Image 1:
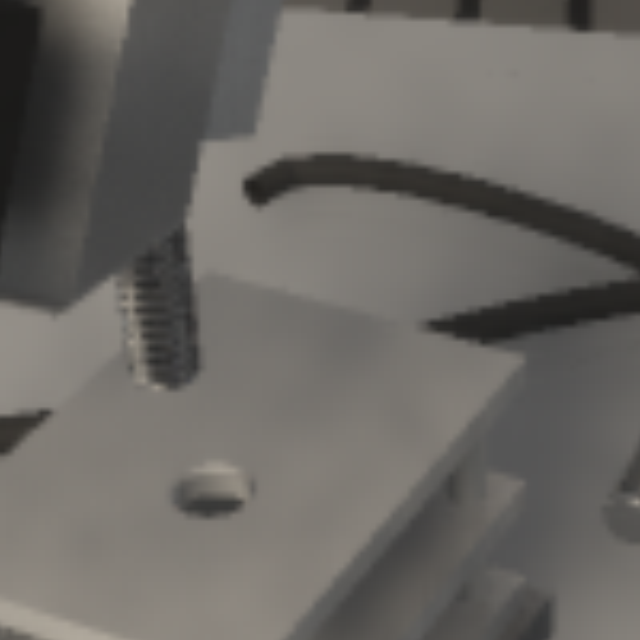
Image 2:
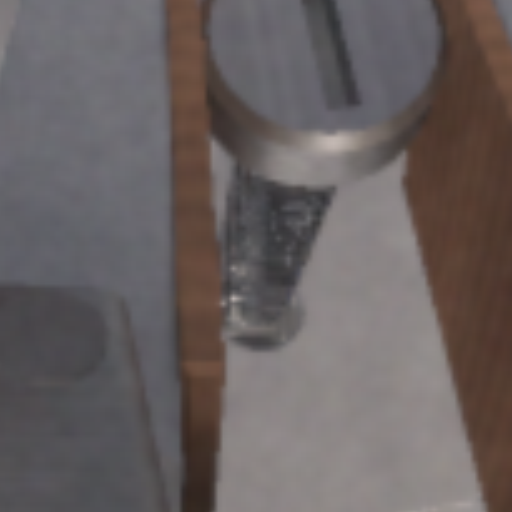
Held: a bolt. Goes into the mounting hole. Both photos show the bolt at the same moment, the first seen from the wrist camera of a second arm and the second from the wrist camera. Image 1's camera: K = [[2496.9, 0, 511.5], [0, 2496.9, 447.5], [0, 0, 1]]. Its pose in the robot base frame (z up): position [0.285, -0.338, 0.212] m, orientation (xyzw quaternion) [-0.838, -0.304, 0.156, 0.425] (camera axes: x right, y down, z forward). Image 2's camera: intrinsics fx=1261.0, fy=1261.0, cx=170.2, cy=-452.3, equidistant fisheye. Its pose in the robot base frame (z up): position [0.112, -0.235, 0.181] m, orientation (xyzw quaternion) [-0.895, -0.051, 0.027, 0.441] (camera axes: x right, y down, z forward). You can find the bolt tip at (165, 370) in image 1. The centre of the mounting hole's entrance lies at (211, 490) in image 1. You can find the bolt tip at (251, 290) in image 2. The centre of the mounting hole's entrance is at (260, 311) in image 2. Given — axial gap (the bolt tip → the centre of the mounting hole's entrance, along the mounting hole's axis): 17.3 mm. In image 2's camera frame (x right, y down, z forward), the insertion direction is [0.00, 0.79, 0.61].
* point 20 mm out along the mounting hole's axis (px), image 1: (197, 340)
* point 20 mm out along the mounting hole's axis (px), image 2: (272, 249)
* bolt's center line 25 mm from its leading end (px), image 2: (276, 203)
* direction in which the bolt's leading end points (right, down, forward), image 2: [-0.03, 0.77, 0.64]
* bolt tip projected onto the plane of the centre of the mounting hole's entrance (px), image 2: (242, 339)
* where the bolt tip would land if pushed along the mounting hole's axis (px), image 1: (178, 499)
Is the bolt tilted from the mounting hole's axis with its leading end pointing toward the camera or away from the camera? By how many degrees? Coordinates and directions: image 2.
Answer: 2 degrees away
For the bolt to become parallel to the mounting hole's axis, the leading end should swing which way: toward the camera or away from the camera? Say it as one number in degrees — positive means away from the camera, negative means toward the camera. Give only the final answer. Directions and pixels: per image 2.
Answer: -2
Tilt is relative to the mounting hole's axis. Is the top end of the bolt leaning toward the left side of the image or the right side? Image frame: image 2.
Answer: Right side
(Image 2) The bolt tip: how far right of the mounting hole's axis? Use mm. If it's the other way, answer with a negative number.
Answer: -1
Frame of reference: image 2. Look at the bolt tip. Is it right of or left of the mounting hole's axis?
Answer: left
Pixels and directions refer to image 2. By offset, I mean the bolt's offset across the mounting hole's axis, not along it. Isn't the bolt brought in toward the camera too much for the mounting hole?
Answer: Yes
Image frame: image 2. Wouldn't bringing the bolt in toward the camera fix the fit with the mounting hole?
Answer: No
